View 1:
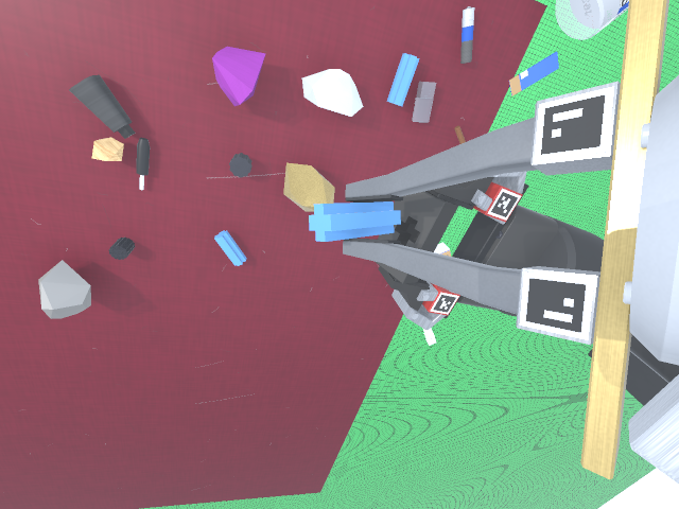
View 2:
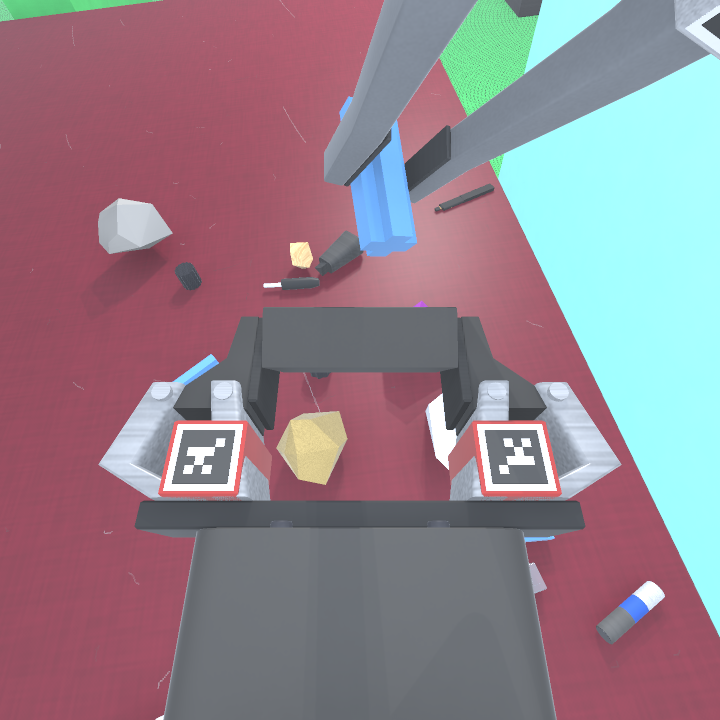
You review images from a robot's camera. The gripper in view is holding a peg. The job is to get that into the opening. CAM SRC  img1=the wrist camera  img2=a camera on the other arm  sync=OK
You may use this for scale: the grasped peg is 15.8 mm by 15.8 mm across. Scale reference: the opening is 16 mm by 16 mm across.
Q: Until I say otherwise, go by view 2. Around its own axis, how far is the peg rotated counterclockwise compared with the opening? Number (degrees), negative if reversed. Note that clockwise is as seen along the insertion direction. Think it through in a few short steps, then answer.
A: Across its leading end, its midline runs from (365, 246) to (411, 247)
Matched to the opening, that would run from (362, 250) to (415, 243)
So it's rolled about 26° counterclockwise
Answer: +26
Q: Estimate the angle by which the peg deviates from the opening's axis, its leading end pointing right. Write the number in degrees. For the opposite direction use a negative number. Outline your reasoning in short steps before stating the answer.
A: Leading end at (389, 246)
20 mm back along its center line: (378, 182)
If it were straight, that would be at (388, 182)
The difference has a component of 9.8 px left
At about 3.32 px/mm, that's 9.8 / 3.32 = 3.0 mm
Its tail end leans asin(3.0 / 20) = 9° that way, so its leading end points right
Answer: +9
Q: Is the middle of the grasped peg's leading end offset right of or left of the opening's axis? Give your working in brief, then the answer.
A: Leading end at (389, 246), opening at (367, 315)
Gap along the axis ≈ 20.7 mm
Pushed straight in, it lands at (389, 315)
Its miss has a component of 22.3 px right
Scale that way ≈ 3.41 px/mm
Offset = 22.3 / 3.41 = 6.5 mm
Answer: Right
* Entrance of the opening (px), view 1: (406, 231)
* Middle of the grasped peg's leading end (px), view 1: (388, 217)
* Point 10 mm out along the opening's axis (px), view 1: (396, 230)
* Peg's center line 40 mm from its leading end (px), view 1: (326, 222)
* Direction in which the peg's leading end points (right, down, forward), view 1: [0.77, -0.13, 0.62]
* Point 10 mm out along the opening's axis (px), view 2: (367, 281)
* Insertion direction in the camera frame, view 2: [0.00, 1.00, -0.07]
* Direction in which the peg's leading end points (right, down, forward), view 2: [0.15, 0.99, -0.07]
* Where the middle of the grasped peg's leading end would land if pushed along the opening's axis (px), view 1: (411, 220)
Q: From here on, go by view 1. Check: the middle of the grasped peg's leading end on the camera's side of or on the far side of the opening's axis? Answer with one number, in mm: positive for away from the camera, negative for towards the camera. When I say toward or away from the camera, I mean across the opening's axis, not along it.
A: -1.9
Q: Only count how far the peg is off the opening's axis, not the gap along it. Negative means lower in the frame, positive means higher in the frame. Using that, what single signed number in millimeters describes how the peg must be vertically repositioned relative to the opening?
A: -6.3 mm
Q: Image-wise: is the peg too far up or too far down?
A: Too far up
